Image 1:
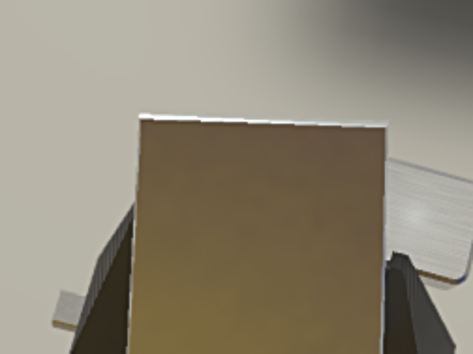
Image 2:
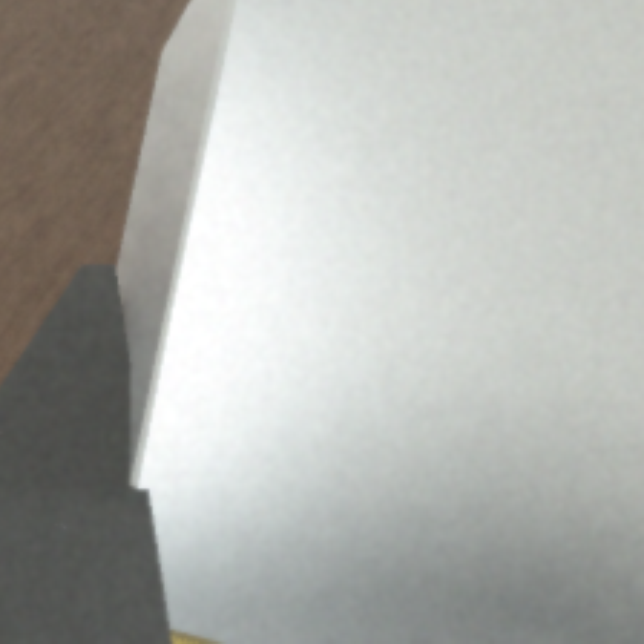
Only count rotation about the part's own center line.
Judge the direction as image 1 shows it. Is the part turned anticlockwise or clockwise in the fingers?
Anticlockwise
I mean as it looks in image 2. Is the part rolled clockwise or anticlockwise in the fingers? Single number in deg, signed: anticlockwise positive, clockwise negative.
-11
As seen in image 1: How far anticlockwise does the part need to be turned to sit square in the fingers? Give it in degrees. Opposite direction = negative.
-11
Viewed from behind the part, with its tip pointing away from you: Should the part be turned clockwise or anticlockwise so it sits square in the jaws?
Anticlockwise
